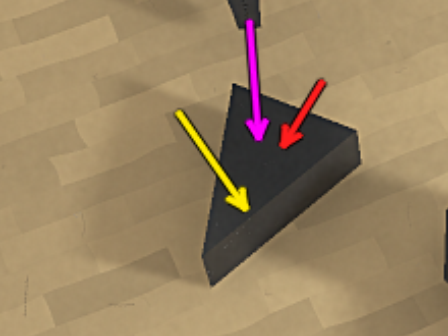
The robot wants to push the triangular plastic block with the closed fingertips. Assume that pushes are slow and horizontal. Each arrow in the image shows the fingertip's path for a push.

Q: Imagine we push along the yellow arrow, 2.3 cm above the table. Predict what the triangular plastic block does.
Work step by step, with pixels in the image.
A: The push goes from (179, 113) to (244, 207).
In the image, it goes mostly down.
The center of mass is at (268, 171). Projected to the push's height, it's at (266, 162).
The push's line passes left of the center of mass.
Pushing down, left of the center of mass, turns it counterclockwise.
Answer: It slides, and turns counterclockwise by about 25° (seen from above).
